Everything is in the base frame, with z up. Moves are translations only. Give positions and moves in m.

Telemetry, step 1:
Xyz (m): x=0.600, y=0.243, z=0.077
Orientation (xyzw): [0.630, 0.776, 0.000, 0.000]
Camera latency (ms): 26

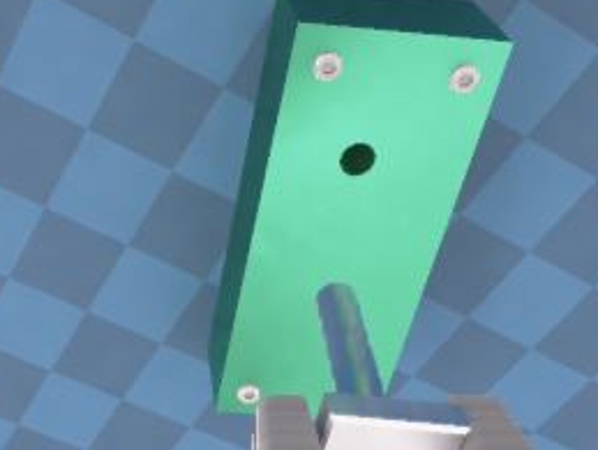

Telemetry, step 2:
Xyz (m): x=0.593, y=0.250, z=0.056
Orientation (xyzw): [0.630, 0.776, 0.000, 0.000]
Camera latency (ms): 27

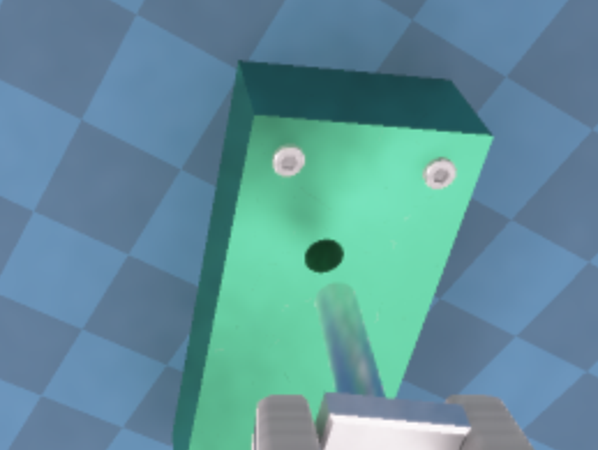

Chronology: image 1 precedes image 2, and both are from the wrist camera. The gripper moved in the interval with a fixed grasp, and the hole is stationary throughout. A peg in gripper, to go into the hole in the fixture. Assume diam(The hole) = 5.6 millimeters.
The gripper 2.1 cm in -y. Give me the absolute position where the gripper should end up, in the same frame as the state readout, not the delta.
x=0.593, y=0.229, z=0.056
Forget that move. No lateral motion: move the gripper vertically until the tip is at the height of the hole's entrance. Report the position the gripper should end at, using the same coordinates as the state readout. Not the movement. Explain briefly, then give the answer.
Now at x=0.593, y=0.250, z=0.056
Move by x=0.000, y=0.000, z=-0.011
x: 0.593 + 0.000 = 0.593
y: 0.250 + 0.000 = 0.250
z: 0.056 - 0.011 = 0.045
Answer: x=0.593, y=0.250, z=0.045
